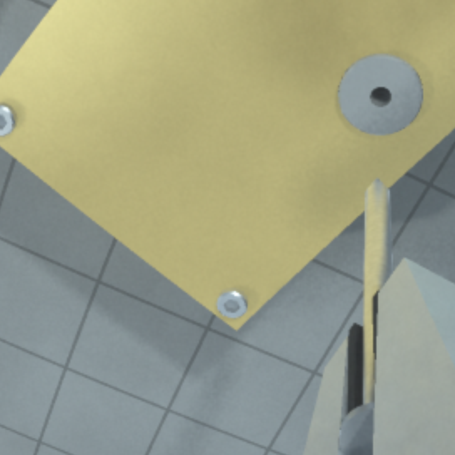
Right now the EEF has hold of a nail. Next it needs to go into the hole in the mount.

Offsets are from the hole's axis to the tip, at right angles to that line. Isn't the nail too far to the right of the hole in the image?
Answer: No
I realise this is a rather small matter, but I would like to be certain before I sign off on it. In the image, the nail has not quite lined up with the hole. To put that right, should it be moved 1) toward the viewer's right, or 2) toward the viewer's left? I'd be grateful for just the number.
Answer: 1
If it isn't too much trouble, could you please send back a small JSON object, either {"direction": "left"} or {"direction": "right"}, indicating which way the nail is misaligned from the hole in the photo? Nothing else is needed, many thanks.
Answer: {"direction": "left"}
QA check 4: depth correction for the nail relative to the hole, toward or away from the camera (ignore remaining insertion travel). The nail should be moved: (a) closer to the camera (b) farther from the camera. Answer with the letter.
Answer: a
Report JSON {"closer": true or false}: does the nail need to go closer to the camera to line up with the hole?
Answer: {"closer": true}
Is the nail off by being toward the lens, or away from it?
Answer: Away from the lens, 2.2 mm.
